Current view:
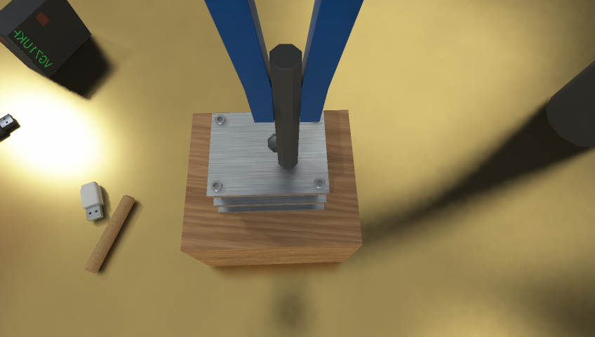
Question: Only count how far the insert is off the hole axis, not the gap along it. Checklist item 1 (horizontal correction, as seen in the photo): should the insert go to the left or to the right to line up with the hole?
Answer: Left
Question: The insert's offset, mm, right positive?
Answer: 5.2 mm
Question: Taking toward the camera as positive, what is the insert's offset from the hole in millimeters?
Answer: 12.7 mm
